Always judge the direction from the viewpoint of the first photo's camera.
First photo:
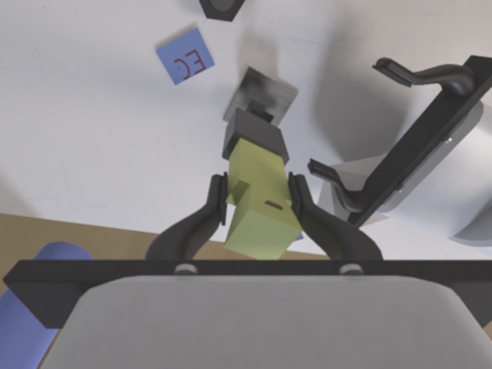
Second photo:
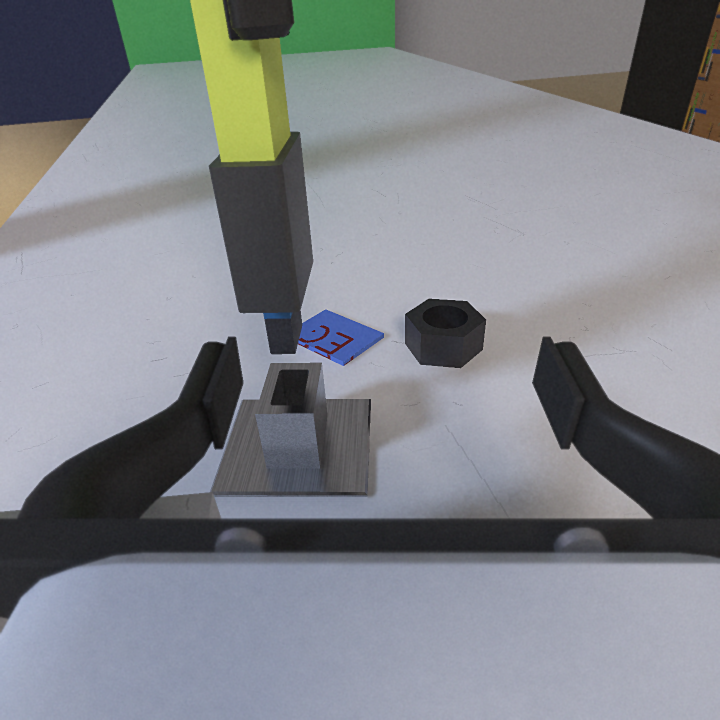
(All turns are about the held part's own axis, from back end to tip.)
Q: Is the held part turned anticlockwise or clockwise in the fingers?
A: clockwise
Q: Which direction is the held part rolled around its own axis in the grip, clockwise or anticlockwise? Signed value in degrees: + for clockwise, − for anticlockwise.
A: 27
